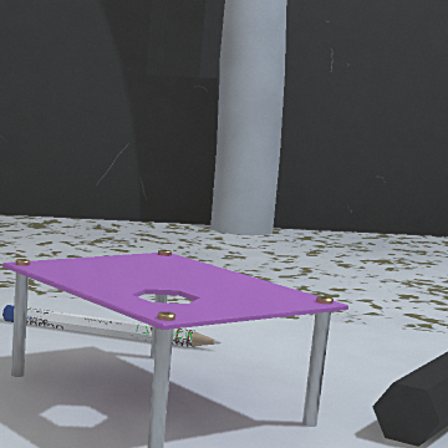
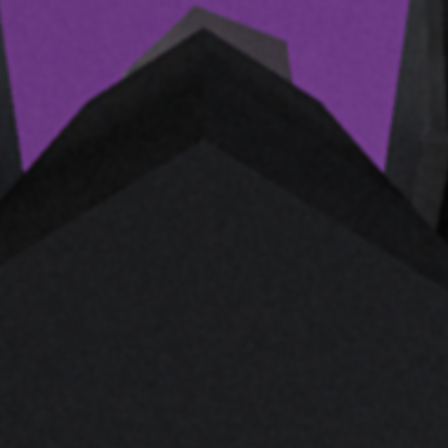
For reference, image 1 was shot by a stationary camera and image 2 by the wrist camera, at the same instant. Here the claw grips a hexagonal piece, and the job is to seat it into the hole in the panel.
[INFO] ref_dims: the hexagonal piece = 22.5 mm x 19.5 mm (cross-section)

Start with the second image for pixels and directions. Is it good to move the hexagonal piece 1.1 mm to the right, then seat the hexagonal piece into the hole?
No. Roll the hexagonal piece 10 degrees anticlockwise, as seen from its tail end. Then make that move, and slide it straight in.
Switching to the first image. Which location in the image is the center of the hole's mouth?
[166, 296]
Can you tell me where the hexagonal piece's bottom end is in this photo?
[181, 76]
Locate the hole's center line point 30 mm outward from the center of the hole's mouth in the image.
[173, 206]
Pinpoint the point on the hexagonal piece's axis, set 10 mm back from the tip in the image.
[184, 43]
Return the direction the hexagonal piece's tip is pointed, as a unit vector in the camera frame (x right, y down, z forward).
[-0.04, 0.97, 0.26]
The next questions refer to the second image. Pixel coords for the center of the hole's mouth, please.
[212, 109]
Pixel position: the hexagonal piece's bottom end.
[203, 172]
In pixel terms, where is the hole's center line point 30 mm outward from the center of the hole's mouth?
[213, 129]
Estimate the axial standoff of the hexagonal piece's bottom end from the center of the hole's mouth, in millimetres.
71.4
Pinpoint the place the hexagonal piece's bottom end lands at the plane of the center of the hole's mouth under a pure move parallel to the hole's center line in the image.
[203, 112]
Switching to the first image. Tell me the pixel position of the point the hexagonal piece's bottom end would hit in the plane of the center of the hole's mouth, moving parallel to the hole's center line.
[163, 296]
